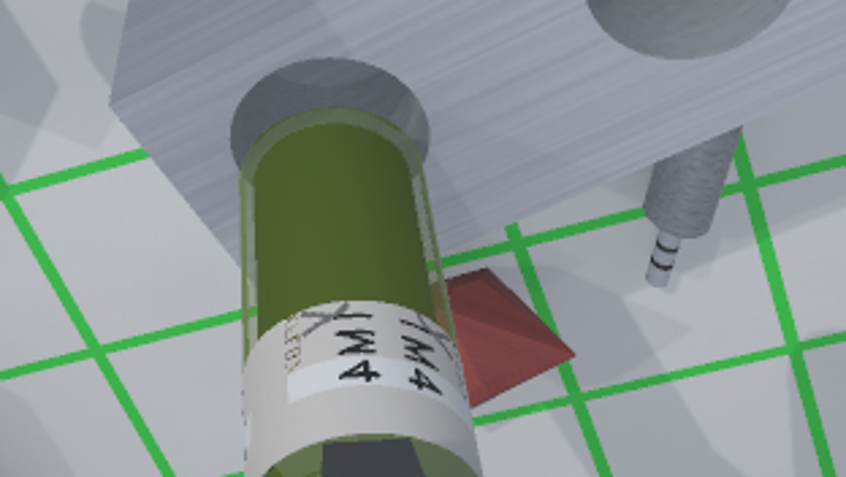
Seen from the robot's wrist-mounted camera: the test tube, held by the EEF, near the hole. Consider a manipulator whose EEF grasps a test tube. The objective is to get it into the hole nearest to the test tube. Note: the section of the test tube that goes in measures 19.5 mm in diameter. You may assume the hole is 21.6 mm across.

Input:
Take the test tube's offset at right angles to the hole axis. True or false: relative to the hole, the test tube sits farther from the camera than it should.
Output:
True

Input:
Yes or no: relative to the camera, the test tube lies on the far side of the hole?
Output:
Yes

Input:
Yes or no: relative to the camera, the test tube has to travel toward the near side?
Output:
Yes

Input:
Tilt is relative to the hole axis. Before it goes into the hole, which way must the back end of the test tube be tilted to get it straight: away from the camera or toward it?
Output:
The back end must be tilted 2° toward the camera.

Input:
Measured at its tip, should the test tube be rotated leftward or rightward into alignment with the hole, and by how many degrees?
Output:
Rightward, 3°

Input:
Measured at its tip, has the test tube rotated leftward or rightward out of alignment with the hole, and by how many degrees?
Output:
Leftward, 3°
